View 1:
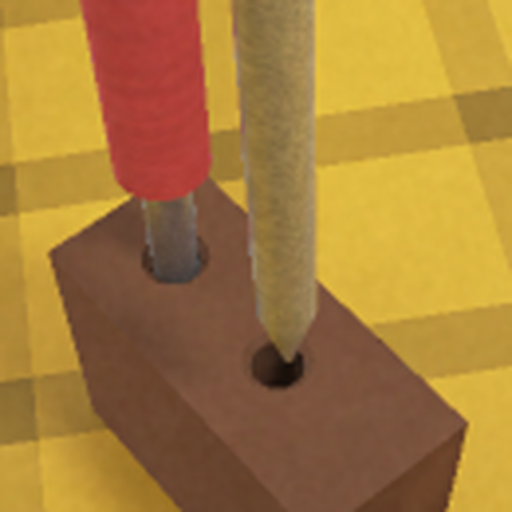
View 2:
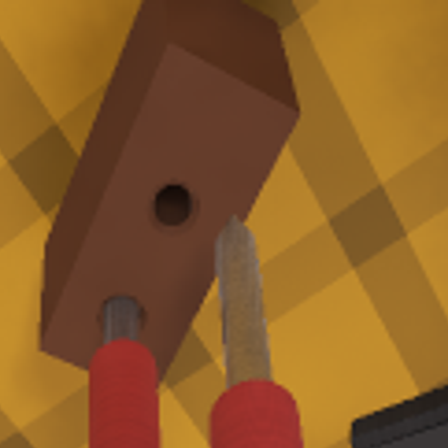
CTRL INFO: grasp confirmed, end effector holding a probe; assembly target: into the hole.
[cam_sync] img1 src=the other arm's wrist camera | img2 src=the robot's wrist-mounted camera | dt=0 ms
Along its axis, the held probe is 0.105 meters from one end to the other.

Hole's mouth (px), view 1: (277, 360)
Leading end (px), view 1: (288, 358)
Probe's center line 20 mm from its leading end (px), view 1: (281, 193)
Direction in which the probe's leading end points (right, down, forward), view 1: [0.09, 0.51, 0.86]
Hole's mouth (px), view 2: (173, 208)
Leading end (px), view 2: (232, 217)
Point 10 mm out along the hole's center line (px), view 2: (176, 244)
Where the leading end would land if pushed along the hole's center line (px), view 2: (225, 172)
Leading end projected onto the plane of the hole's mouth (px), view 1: (289, 432)
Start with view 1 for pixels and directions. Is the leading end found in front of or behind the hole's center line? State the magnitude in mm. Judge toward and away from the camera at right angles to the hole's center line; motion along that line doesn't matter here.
In front, 8 mm
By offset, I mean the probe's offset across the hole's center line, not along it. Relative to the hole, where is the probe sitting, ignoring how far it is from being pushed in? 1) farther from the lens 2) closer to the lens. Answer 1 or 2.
2
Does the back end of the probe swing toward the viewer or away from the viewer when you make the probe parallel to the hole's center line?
Toward
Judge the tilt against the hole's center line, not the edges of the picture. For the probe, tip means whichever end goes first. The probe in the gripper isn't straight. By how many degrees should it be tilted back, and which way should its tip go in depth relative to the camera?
1.6°, tip away from the camera
